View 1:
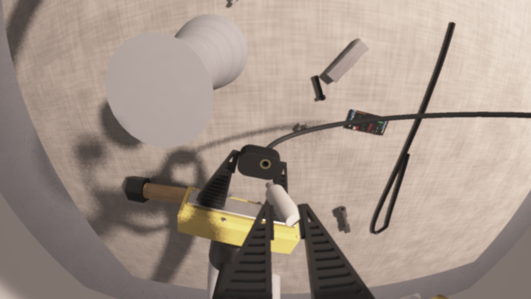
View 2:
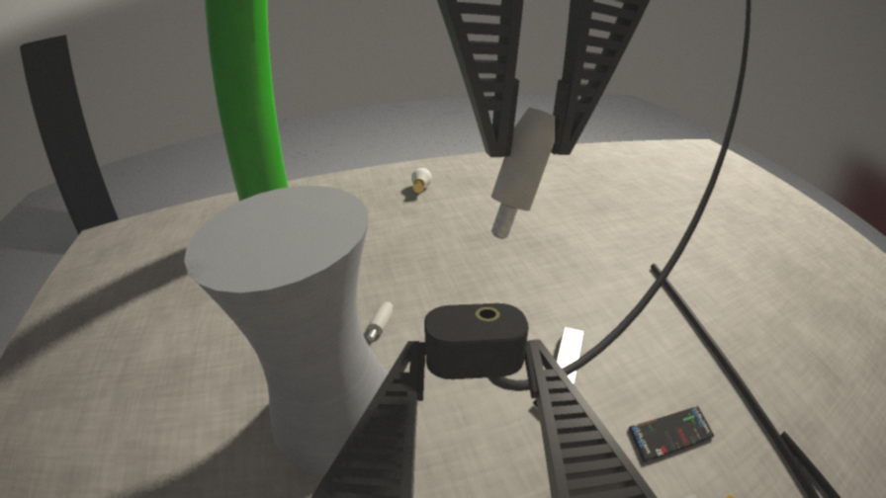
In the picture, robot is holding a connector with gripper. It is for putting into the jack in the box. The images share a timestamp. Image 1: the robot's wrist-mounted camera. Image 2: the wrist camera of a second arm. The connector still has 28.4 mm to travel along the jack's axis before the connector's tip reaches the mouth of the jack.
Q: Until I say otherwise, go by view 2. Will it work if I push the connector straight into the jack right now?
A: Not yet. Swing the connector's rear end 16° left and 8° to the near side, pivoting on its tip. Shift the connector 2.1 mm left and 0.7 mm to the near side. Then push it straight in.
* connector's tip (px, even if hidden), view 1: [268, 184]
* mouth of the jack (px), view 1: [265, 164]
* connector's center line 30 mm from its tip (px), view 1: [286, 210]
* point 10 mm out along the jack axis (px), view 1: [265, 170]
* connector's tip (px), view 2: [498, 236]
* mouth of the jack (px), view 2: [487, 314]
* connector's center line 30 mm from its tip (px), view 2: [531, 143]
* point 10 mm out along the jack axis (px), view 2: [489, 288]
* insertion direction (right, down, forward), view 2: [0.01, 0.90, 0.44]
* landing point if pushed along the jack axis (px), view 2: [493, 313]
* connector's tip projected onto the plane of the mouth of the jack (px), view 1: [268, 164]
